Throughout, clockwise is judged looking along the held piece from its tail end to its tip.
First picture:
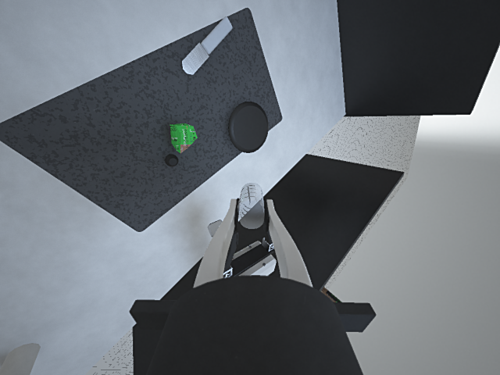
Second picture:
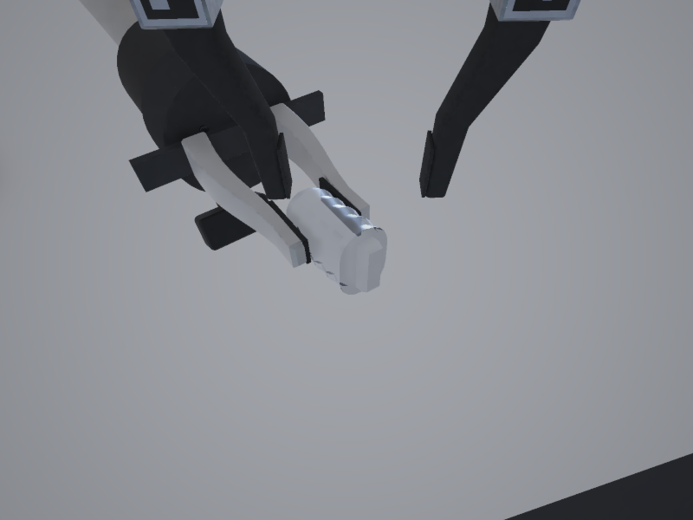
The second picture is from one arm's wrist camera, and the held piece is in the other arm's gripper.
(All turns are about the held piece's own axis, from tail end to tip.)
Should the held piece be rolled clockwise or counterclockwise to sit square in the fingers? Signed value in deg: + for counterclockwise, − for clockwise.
-9
